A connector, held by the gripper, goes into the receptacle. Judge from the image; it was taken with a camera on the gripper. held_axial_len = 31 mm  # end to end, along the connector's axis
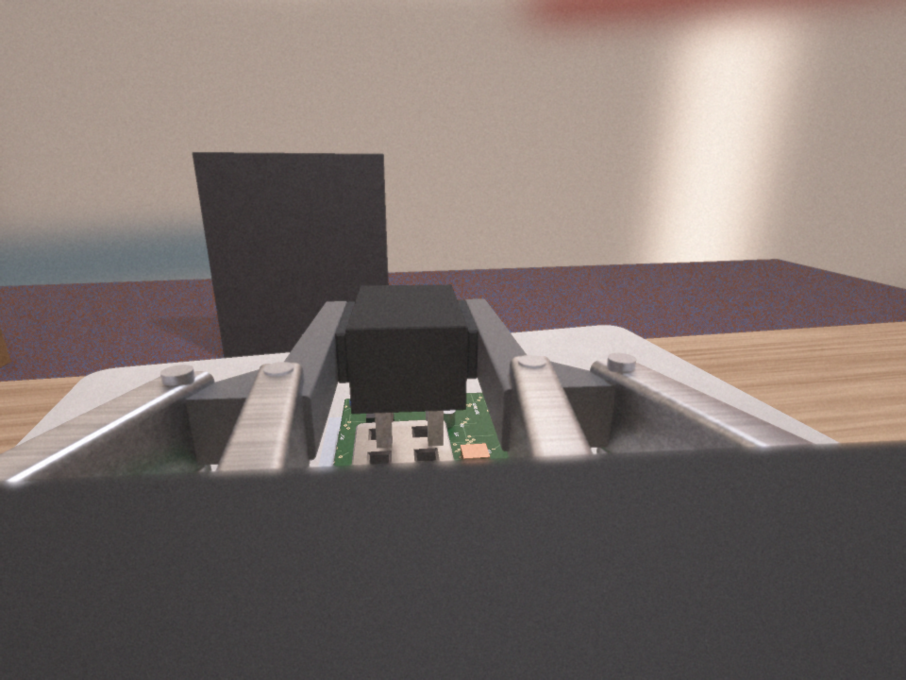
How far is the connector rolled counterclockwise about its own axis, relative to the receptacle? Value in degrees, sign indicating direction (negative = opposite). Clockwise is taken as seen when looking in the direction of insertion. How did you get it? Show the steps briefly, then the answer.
Across its bottom, its midline runs from (379, 419) to (439, 417)
Matched to the receptacle, that would run from (379, 420) to (439, 416)
So it's rolled about 2° clockwise
So: -2
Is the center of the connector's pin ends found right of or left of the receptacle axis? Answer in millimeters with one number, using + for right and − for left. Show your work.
Bottom at (409, 418), receptacle at (402, 456)
Gap along the axis ≈ 8.1 mm
Pushed straight in, it lands at (410, 445)
Its miss has a component of 7.6 px right
Scale that way ≈ 3.86 px/mm
Offset = 7.6 / 3.86 = 2.0 mm
So: 2.0
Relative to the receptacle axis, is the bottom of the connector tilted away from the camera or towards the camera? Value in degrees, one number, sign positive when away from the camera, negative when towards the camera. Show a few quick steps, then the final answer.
If it were straight, the connector would be seen about 61° from end-on
It's seen about 61° from end-on
Its rear end leans 61 - 61 = 0°
So: 0
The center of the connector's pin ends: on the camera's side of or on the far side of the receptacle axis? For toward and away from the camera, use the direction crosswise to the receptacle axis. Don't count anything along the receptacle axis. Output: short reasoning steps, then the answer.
Bottom at (409, 418), receptacle at (402, 456)
Gap along the axis ≈ 8.1 mm
Pushed straight in, it lands at (410, 445)
Its miss has a component of 10.6 px away from the camera
Scale that way ≈ 2.09 px/mm
Offset = 10.6 / 2.09 = 5.1 mm
So: Far side
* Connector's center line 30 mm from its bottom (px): (406, 307)
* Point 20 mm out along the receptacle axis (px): (400, 385)
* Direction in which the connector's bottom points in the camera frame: [-0.01, 0.94, 0.34]
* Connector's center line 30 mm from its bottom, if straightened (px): (406, 307)
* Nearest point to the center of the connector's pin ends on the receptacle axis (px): (402, 428)
